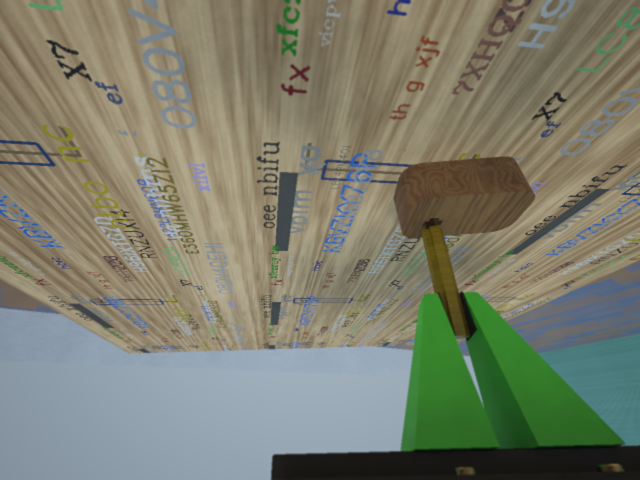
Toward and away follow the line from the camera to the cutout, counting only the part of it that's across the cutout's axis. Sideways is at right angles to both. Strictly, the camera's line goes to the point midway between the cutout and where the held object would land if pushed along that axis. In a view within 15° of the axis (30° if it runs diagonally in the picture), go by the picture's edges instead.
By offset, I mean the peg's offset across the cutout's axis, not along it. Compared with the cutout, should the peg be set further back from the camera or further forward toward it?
Further forward

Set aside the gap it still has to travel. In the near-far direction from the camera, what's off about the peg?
It's too far from the camera.

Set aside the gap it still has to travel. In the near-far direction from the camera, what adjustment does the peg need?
Move it nearer the camera.

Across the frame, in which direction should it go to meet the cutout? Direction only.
right

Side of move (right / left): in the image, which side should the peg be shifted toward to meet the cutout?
Right

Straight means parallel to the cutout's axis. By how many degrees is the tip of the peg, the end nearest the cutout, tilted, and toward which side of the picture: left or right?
3.2° to the right

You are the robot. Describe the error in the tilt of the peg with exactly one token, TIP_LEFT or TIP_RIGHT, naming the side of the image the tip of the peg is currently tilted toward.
TIP_RIGHT

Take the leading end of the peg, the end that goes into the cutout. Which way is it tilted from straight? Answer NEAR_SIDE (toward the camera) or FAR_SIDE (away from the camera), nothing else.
NEAR_SIDE

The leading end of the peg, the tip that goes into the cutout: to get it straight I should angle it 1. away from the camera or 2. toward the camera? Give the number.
1
